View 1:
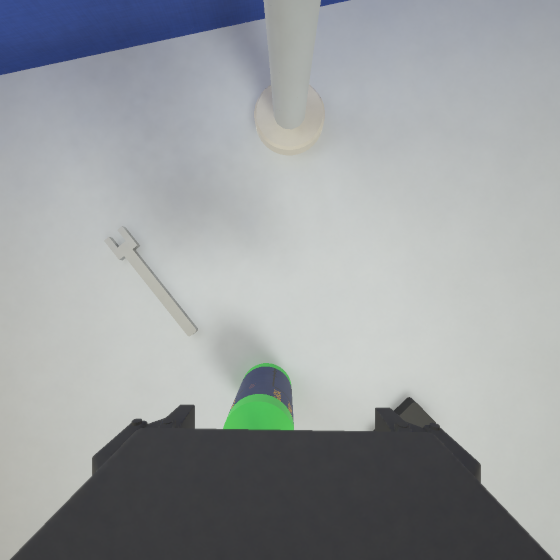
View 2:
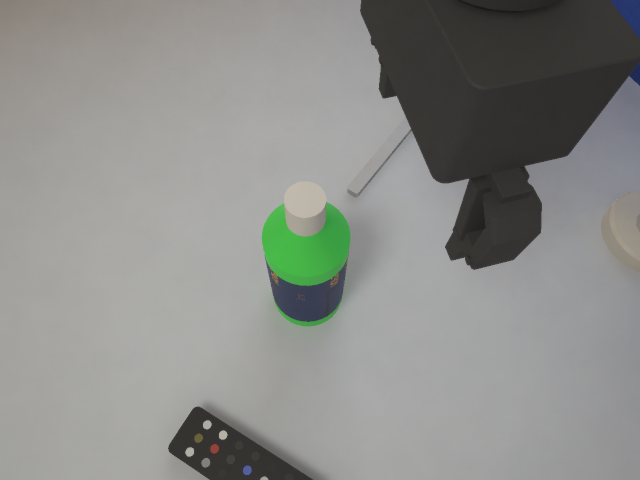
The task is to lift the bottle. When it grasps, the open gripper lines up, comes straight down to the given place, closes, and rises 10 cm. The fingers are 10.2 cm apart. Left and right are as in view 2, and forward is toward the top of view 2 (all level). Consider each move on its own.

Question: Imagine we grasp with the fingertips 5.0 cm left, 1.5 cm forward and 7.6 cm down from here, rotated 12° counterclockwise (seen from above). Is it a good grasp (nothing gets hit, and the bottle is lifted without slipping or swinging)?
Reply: No

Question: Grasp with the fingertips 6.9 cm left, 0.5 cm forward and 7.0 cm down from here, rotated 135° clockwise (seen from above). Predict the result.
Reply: It's held firmly, and lifts cleanly.

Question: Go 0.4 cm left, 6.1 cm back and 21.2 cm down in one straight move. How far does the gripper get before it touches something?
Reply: About 17.1 cm

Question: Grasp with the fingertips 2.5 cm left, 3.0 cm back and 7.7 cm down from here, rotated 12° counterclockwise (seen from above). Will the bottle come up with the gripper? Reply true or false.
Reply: false

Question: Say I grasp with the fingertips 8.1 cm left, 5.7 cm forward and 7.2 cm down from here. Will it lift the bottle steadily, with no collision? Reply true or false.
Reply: false

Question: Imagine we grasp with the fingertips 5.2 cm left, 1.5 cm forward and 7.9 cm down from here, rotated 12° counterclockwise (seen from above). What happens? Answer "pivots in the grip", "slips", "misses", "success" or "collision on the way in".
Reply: slips

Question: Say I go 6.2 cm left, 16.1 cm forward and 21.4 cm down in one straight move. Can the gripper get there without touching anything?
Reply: Yes

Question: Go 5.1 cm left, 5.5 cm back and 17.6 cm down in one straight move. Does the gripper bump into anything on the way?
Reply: Yes.

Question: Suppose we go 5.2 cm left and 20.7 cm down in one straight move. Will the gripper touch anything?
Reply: Yes.

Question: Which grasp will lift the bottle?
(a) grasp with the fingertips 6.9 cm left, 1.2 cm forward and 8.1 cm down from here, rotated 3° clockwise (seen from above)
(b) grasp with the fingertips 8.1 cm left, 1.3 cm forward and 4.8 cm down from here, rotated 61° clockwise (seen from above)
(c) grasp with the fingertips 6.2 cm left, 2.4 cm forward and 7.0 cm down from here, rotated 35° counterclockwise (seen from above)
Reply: (a)

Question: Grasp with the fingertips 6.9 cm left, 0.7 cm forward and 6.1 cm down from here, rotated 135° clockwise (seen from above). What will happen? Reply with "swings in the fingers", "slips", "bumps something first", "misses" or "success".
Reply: success

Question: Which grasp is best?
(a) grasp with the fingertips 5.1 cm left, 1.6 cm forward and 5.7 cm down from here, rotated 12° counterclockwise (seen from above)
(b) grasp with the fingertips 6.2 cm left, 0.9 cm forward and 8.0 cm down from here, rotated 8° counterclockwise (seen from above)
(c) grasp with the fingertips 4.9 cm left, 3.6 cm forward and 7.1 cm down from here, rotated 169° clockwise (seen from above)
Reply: (b)

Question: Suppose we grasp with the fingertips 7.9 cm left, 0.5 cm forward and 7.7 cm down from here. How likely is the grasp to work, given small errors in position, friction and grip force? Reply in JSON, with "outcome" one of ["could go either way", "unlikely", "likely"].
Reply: {"outcome": "likely"}
